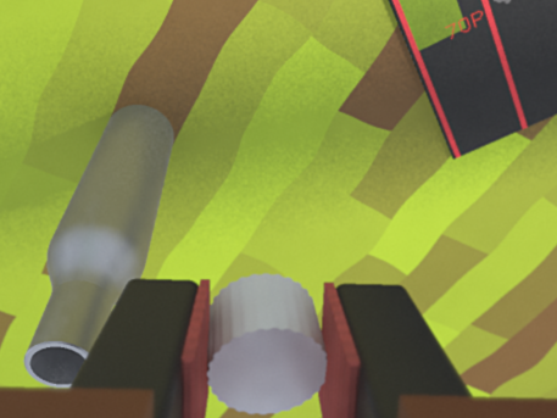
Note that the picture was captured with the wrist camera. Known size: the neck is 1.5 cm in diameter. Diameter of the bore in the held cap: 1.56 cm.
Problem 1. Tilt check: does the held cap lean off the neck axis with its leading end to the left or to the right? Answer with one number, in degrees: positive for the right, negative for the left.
-2
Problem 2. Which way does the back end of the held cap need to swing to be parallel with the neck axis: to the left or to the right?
Left
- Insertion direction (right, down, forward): [-0.03, -0.48, 0.88]
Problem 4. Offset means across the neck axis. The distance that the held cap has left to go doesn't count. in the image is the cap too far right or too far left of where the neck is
too far right
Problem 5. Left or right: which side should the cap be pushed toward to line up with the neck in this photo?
left
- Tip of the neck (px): (59, 366)
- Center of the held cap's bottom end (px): (261, 315)
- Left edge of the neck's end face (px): (23, 362)
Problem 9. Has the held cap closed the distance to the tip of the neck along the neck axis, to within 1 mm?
No
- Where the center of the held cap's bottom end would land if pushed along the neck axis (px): (260, 299)
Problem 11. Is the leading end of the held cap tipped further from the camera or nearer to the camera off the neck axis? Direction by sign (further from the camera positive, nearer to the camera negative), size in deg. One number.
3
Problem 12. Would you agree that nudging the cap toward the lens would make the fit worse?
Yes
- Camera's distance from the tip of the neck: 12.9 cm
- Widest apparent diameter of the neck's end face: 72 px
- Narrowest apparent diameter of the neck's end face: 45 px
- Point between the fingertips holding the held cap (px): (265, 337)
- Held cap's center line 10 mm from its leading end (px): (266, 357)
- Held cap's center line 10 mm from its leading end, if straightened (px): (263, 360)
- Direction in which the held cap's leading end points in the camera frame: [-0.08, -0.44, 0.90]
